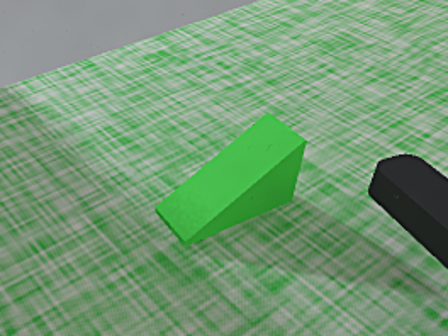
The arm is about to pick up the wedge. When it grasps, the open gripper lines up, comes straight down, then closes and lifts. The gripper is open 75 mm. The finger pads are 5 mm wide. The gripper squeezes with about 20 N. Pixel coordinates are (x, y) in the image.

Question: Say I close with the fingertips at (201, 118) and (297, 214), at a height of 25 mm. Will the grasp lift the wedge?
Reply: No
